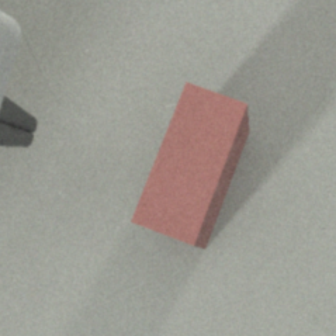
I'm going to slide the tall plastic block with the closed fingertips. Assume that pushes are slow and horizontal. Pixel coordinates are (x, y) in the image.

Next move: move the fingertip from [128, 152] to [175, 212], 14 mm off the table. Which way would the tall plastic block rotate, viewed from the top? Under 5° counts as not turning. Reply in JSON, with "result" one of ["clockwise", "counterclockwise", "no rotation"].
{"result": "counterclockwise"}
